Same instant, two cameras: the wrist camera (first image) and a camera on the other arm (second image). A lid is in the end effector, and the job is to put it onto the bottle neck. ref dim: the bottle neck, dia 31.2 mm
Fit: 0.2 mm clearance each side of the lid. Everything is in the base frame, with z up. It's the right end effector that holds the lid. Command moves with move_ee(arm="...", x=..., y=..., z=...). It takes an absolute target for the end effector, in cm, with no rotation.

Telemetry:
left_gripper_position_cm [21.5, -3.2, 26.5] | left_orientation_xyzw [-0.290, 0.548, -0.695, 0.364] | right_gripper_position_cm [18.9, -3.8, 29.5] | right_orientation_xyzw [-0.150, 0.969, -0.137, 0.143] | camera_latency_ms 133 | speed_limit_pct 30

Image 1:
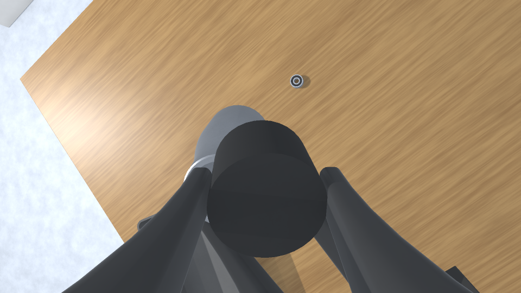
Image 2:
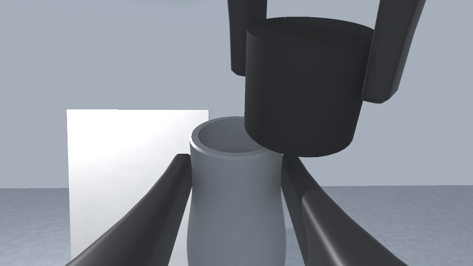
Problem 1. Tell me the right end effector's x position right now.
18.9
